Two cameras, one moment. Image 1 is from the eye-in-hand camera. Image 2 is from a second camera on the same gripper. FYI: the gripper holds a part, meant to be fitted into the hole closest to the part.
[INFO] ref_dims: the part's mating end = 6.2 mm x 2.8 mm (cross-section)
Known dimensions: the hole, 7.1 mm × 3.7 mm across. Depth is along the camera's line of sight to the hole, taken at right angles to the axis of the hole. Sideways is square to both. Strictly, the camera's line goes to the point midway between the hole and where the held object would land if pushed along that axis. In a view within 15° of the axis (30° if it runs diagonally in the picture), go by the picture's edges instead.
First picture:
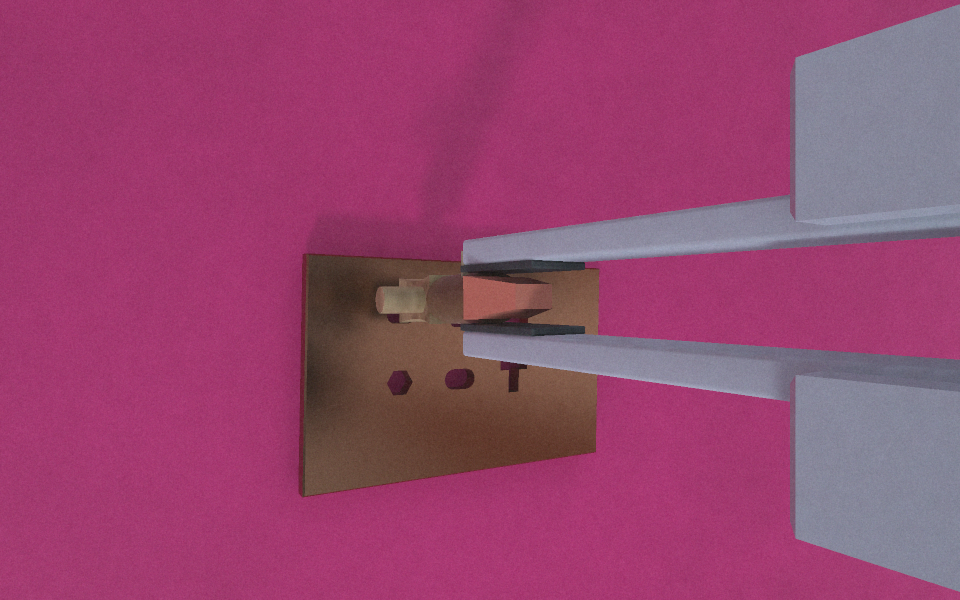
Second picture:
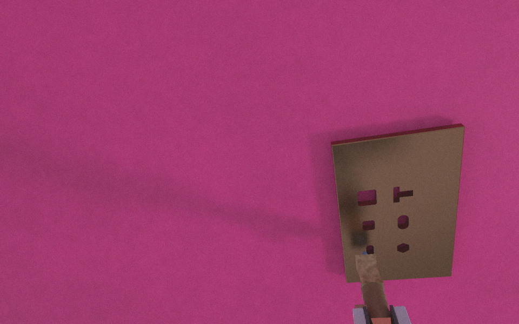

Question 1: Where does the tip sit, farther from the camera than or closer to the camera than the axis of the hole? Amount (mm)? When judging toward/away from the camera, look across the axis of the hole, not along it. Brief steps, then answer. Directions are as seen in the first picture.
The first picture: tip at (411, 300), hole at (401, 315)
The second picture: tip at (364, 253), hole at (370, 250)
Let g be the gap along the axis, d the offset away from the first picture's camera, and s the offset downward in the first picture
s ≈ -3.6 mm
In the first picture it looks 2.2 mm out along the axis: 0.4 g + 0.91 d + 0.03 s = 2.2
In the second picture it looks 0.9 mm out along the axis: 0.7 g - 0.7 d + 0.16 s = 0.9
Solving: g = 3.2 mm, d = 1.1 mm
So: farther, 1.1 mm
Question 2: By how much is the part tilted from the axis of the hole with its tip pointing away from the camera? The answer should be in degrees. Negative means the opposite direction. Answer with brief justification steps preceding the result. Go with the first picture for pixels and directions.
If it were straight, the part would be seen about 25° from end-on
It's seen about 22° from end-on
Its tail end leans 25 - 22 = 3° closer to the camera, so its tip points farther from the camera
So: 3
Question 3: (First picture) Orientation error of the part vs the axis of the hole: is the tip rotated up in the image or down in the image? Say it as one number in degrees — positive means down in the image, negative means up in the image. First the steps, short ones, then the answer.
Tip at (411, 300)
50 mm back along its center line: (529, 296)
If it were straight, that would be at (542, 305)
The difference has a component of 8.3 px up in the image
At about 6.23 px/mm, that's 8.3 / 6.23 = 1.3 mm
Its tail end leans asin(1.3 / 50) = 1° that way, so its tip points down in the image
So: 1
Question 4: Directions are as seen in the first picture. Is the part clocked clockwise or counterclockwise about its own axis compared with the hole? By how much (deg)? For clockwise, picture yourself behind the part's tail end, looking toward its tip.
counterclockwise, 1°
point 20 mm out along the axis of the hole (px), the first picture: (439, 318)
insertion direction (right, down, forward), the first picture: [-0.50, -0.01, 0.86]
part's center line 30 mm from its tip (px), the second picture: (376, 306)
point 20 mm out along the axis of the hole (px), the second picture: (379, 281)
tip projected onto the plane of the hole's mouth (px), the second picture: (362, 249)
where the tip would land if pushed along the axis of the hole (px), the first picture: (406, 300)
